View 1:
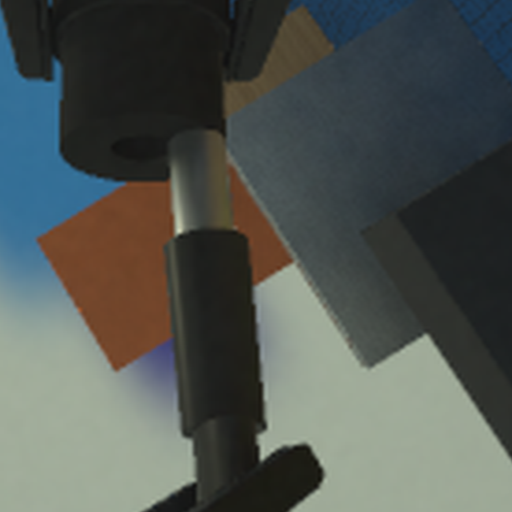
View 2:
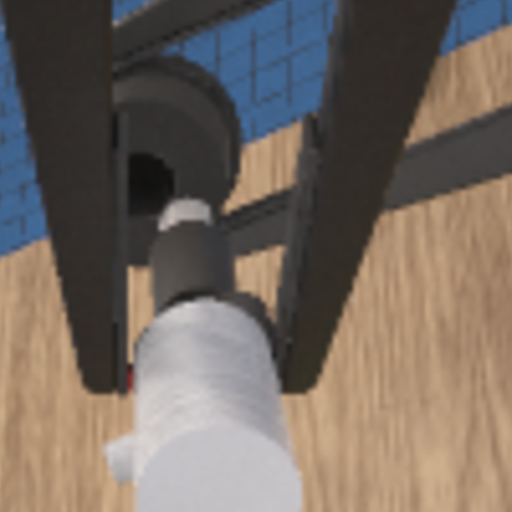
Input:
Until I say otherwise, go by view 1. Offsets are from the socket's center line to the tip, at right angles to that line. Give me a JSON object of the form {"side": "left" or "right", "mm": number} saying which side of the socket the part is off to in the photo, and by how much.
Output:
{"side": "right", "mm": 7.3}

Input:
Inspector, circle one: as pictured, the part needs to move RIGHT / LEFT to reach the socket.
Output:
Left

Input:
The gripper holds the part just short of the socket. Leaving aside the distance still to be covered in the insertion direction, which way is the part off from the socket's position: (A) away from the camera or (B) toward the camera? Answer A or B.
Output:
B

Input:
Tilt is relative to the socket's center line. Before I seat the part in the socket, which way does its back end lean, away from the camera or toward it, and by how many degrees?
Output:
Toward the camera, by 5 degrees.

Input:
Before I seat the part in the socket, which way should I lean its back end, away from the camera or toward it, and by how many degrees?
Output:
Away from the camera, by 5 degrees.

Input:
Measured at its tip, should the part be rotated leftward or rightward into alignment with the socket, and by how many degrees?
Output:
Rightward, 2°
